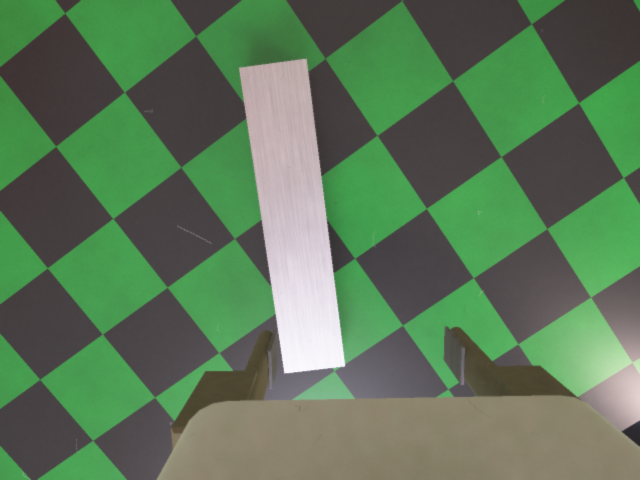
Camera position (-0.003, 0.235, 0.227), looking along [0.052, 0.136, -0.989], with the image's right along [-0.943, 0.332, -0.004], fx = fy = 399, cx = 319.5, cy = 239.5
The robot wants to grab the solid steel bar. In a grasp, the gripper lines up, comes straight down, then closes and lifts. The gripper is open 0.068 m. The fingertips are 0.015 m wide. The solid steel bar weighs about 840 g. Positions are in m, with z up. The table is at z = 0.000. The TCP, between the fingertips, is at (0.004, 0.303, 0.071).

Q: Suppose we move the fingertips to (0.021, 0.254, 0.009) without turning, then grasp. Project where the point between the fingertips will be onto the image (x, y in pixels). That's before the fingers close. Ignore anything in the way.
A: (292, 228)

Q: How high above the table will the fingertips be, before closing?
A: 0.009 m

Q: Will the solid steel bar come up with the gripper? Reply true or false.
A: true

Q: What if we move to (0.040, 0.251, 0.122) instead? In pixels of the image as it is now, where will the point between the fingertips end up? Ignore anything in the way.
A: (191, 290)

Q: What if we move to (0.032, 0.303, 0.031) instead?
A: (301, 330)

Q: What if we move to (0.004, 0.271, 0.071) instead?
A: (335, 272)
